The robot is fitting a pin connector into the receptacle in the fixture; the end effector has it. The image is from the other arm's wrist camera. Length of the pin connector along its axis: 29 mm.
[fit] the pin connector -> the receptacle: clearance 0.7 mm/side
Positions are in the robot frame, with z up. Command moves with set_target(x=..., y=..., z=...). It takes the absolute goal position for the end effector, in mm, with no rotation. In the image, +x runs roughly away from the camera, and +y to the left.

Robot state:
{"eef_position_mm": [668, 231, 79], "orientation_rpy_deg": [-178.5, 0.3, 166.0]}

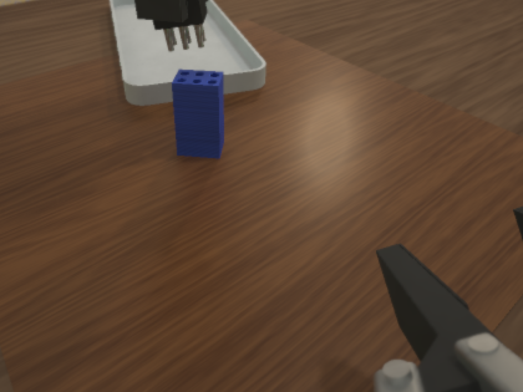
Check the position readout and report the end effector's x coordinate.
668
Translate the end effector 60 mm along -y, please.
set_target(x=668, y=171, z=79)
